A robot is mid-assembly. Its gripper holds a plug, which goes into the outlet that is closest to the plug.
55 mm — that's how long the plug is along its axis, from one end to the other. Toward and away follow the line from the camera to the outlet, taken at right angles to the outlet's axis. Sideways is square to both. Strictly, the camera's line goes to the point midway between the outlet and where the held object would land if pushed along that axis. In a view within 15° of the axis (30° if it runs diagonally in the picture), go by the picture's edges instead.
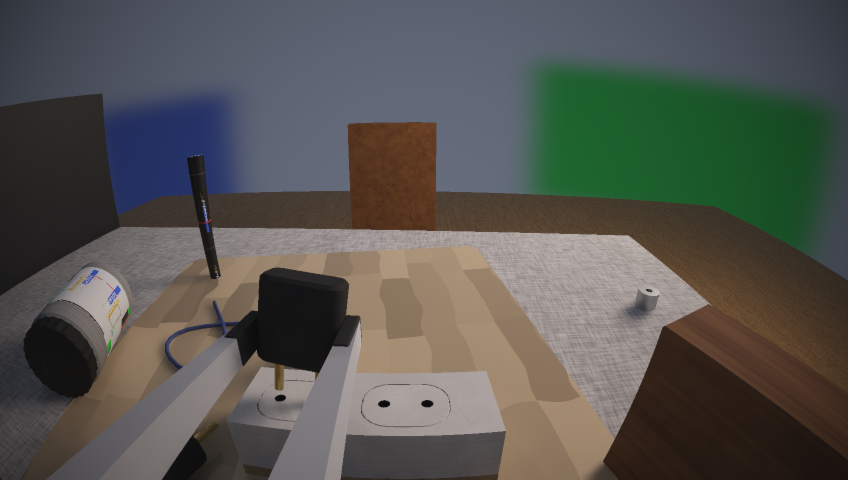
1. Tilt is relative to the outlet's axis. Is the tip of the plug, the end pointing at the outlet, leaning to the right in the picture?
No
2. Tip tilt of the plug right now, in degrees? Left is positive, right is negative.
+11°
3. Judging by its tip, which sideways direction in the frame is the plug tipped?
Left
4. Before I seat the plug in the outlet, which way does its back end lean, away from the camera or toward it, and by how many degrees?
Away from the camera, by 4 degrees.
